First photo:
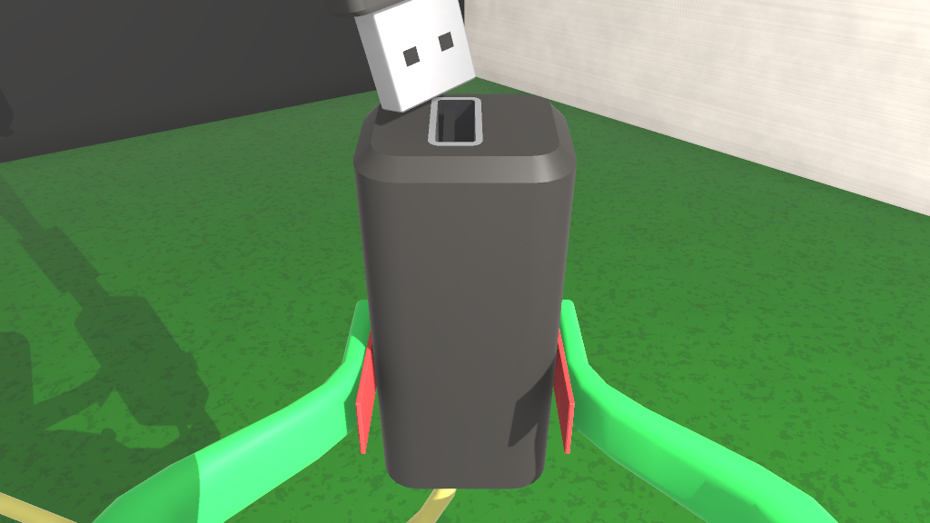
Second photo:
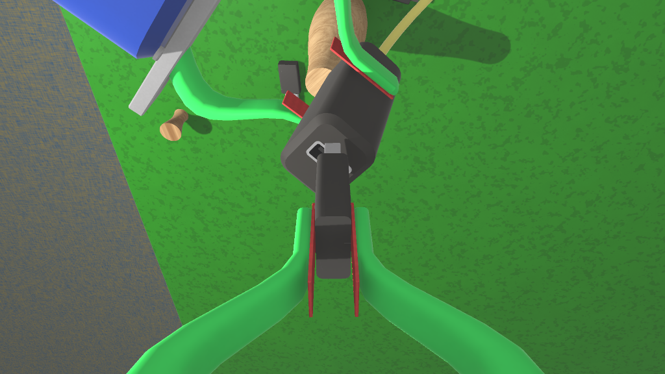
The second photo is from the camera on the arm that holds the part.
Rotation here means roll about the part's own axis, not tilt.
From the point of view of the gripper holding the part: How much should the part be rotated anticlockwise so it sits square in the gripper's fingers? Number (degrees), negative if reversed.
0
